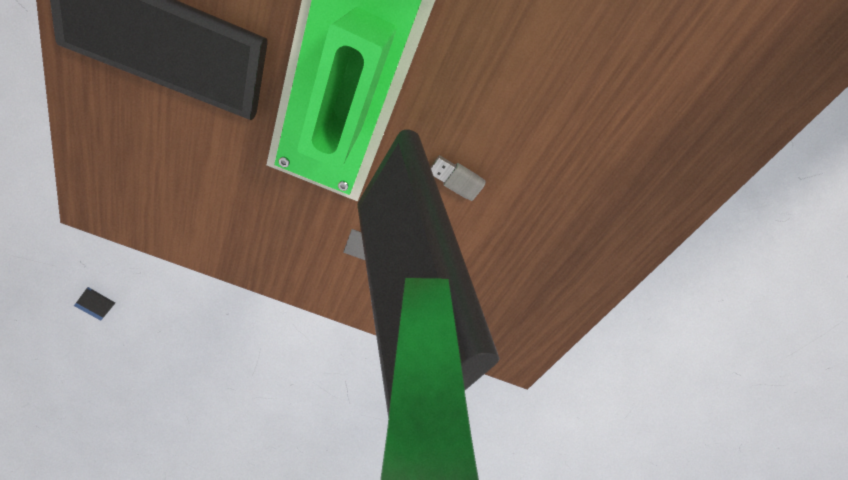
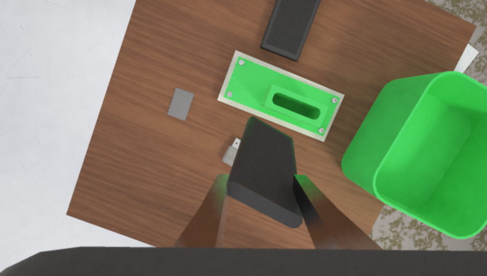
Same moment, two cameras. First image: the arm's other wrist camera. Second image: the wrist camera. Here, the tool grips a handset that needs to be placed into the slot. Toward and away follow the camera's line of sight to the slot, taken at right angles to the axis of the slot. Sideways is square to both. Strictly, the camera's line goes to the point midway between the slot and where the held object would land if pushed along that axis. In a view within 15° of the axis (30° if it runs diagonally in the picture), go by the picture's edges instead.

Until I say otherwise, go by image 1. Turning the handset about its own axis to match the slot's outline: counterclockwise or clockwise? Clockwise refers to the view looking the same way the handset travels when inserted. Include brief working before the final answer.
Across its tip, its midline runs from (376, 169) to (396, 177)
Matched to the slot, that would run from (376, 170) to (397, 175)
So it's rolled about 8° clockwise
Answer: counterclockwise
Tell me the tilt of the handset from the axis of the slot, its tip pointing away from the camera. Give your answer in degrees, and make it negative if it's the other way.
-1
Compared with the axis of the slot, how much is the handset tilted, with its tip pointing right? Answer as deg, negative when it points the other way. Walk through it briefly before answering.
Tip at (386, 173)
50 mm back along its center line: (406, 254)
If it were straight, that would be at (365, 239)
The difference has a component of 44.3 px right
At about 2.77 px/mm, that's 44.3 / 2.77 = 16.0 mm
Its tail end leans asin(16.0 / 50) = 19° that way, so its tip points left
Answer: -19
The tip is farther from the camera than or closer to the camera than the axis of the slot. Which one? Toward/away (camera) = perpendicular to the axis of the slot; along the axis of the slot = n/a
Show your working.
Image 1: tip at (386, 173), slot at (336, 103)
Image 2: tip at (270, 131), slot at (296, 106)
Let g be the gap along the axis, d the offset away from image 1's camera, and s the offset to the right in image 1
s ≈ 32.3 mm
In image 1 it looks 9.7 mm out along the axis: 0.41 g + 0.9 d - 0.19 s = 9.7
In image 2 it looks -22.0 mm out along the axis: 0.24 g - 0.88 d - 0.4 s = -22.0
Solving: g = 10.0 mm, d = 13.0 mm
Answer: farther
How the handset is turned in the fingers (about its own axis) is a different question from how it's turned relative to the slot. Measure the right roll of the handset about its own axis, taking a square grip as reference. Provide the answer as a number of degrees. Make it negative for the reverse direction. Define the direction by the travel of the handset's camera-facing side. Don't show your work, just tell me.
+28
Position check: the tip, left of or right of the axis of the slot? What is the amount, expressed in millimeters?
right, 32.3 mm
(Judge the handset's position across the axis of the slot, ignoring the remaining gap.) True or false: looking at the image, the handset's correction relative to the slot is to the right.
False
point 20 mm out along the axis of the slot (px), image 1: (323, 120)
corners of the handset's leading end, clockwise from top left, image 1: (402, 126), (423, 135), (373, 213), (354, 207)
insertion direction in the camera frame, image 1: [0.08, -0.59, 0.80]
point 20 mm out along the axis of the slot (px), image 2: (302, 106)
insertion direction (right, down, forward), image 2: [-0.02, -0.15, 0.99]
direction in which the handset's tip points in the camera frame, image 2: [0.14, -0.42, 0.90]
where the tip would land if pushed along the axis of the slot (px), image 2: (268, 130)
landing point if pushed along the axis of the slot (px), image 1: (390, 163)
